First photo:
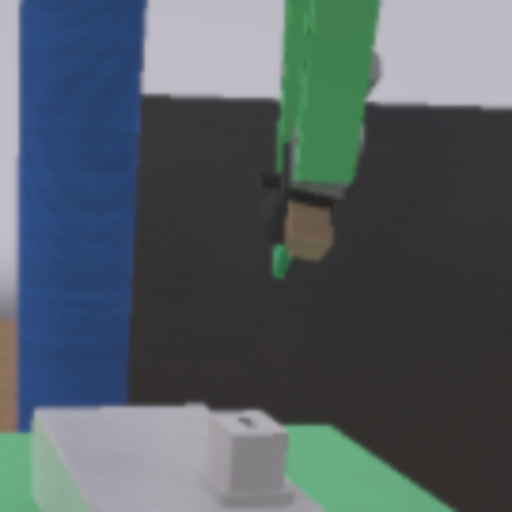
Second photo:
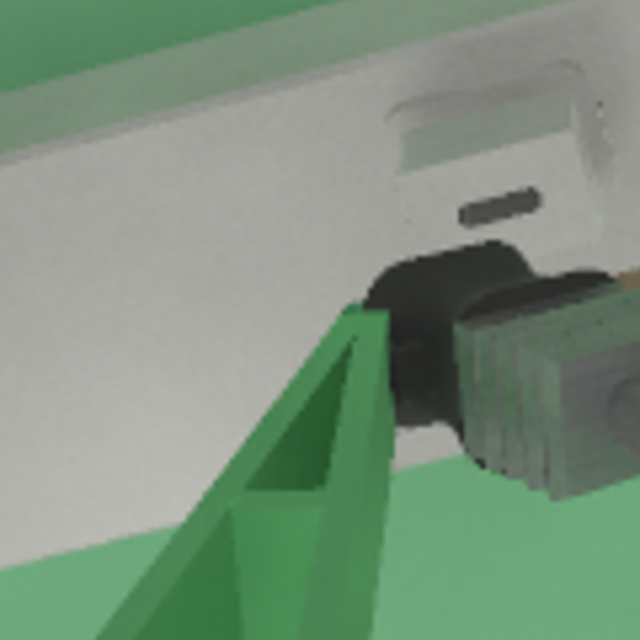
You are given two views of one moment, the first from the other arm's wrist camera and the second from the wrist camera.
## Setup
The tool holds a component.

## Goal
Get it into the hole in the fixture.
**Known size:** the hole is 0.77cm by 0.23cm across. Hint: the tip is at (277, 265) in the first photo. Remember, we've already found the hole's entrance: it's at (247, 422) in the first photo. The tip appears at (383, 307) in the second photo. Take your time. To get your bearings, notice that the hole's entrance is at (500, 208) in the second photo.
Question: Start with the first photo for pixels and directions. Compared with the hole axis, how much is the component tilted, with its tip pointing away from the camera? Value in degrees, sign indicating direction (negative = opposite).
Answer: 33
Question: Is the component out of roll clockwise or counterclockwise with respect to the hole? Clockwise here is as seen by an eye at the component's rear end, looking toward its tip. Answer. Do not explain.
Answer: Clockwise
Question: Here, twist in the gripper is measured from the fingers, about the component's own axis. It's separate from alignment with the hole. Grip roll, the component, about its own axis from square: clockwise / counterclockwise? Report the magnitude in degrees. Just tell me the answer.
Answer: Counterclockwise, 4°
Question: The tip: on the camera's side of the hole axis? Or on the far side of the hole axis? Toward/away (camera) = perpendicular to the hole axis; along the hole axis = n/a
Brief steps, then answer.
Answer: The first photo: tip at (277, 265), hole at (247, 422)
The second photo: tip at (383, 307), hole at (500, 208)
Let g be the gap along the axis, d the offset away from the first photo's camera, and s the offset to the right in the first photo
s ≈ 3.2 mm
In the first photo it looks 29.6 mm out along the axis: 0.97 g + 0.26 d = 29.6
In the second photo it looks -8.4 mm across the axis (right is positive): -1.0 d + 0.05 s = -8.4
Solving: g = 28.2 mm, d = 8.6 mm
So: Far side
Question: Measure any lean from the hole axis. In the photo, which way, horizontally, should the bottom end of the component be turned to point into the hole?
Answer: Right
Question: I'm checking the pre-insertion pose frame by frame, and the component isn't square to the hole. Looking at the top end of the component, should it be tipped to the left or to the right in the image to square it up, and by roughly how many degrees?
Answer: To the left, about 13°
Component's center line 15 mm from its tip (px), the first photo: (303, 201)
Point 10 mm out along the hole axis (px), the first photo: (251, 370)
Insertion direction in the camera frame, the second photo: [-0.01, -0.39, 0.92]
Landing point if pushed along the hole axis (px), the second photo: (404, 166)
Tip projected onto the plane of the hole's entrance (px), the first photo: (265, 412)
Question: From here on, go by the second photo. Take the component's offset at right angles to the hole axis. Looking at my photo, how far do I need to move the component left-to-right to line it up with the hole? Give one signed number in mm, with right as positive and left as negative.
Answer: +8.7 mm
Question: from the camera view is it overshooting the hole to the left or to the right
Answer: to the left
